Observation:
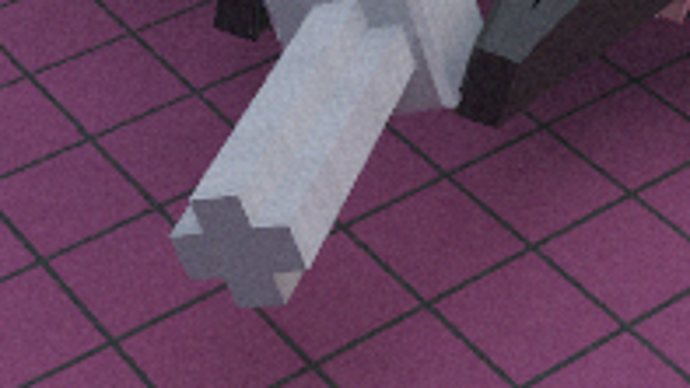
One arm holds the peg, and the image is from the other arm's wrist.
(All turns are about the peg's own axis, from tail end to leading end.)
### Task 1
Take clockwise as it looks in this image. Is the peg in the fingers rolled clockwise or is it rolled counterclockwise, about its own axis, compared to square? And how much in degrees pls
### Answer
Counterclockwise, 31°
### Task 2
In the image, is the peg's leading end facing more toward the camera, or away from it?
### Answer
Toward
